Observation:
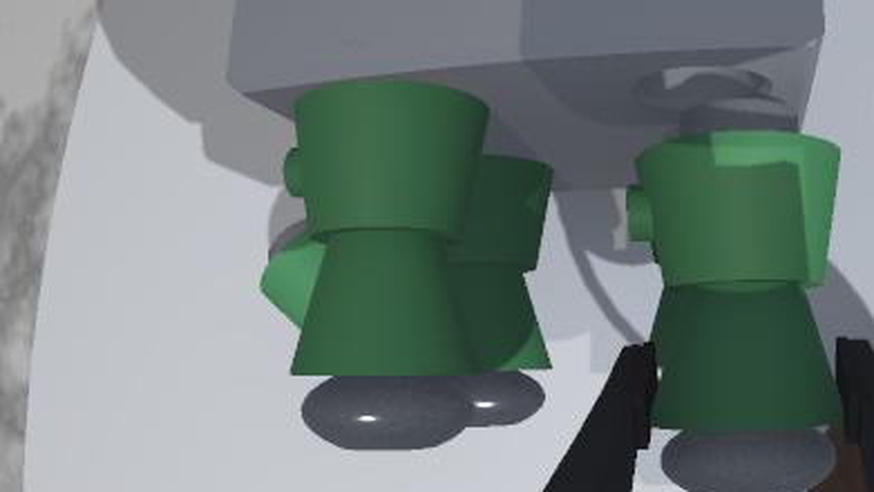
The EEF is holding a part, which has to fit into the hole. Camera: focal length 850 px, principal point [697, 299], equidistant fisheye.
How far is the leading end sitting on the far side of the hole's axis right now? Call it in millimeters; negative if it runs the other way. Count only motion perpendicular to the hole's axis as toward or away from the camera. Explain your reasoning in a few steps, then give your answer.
Leading end at [738, 114], hole at [701, 89]
Gap along the axis ≈ 1.3 mm
Pushed straight in, it lands at [738, 105]
Its miss has a component of 17.3 px to the far side
Scale that way ≈ 2.25 px/mm
Offset = 17.3 / 2.25 = 7.7 mm
Answer: +7.7
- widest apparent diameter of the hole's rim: 128 px
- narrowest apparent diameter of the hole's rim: 40 px
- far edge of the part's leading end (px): [737, 129]
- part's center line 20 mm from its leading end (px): [743, 260]
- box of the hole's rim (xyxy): [637, 68, 764, 108]
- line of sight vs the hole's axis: 72 deg
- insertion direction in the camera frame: [-0.02, -1.00, 0.07]
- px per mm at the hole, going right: 7.8
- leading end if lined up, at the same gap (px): [701, 99]
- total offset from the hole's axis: 9.1 mm
